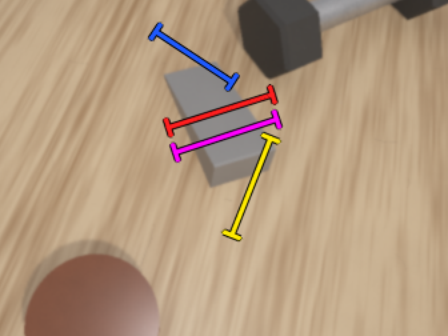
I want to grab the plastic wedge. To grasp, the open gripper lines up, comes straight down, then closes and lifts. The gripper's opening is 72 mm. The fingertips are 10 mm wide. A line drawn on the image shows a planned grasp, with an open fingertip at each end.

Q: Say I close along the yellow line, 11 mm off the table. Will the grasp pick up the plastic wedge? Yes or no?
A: No
